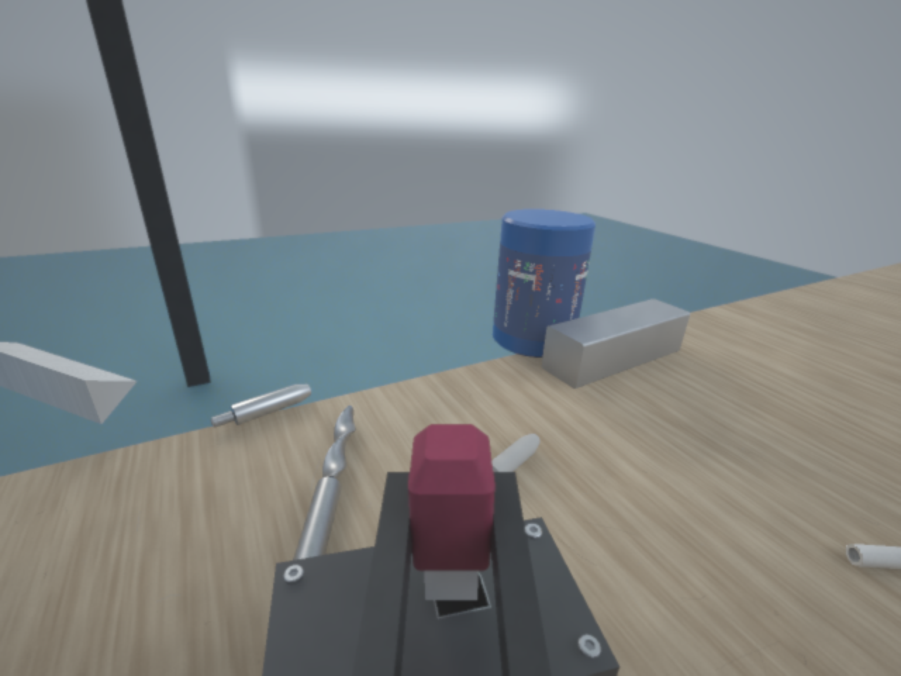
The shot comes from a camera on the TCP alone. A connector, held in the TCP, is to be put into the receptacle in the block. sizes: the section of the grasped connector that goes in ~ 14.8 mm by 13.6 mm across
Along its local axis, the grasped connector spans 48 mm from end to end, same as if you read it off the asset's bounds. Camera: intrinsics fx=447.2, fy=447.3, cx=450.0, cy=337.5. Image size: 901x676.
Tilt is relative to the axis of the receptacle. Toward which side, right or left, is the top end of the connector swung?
left

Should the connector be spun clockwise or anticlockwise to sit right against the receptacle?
anticlockwise

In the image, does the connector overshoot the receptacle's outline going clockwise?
Yes.

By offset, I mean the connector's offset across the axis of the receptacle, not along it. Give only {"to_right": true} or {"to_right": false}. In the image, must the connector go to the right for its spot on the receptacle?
{"to_right": true}

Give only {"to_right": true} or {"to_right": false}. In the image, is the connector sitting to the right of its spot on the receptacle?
{"to_right": false}

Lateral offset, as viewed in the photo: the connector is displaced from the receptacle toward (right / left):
Left

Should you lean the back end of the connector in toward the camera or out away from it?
away

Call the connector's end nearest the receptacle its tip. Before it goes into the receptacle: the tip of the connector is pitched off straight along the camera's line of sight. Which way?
Away from the lens

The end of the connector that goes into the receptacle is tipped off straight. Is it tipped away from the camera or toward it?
away
